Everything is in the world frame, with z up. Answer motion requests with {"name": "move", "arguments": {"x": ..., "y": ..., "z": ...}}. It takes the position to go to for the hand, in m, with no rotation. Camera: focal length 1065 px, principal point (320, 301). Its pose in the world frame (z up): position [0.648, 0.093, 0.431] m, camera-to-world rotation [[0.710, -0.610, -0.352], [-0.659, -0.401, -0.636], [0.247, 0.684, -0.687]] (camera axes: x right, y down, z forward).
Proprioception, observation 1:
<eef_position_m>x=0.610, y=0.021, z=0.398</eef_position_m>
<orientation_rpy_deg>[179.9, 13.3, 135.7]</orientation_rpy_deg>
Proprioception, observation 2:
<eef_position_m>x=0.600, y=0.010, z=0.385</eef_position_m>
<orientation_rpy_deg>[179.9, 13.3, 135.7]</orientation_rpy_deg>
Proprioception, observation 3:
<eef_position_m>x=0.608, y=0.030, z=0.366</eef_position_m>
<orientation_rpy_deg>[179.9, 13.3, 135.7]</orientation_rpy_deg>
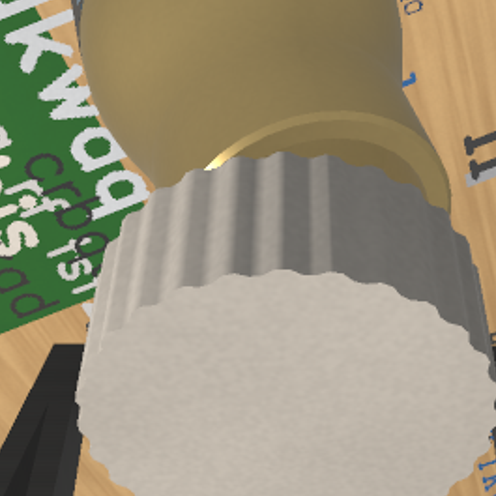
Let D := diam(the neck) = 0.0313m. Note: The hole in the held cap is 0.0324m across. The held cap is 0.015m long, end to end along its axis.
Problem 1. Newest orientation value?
[179.9, 13.3, 135.7]
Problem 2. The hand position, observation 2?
x=0.600, y=0.010, z=0.385
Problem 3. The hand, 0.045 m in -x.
{"name": "move", "arguments": {"x": 0.563, "y": 0.030, "z": 0.366}}
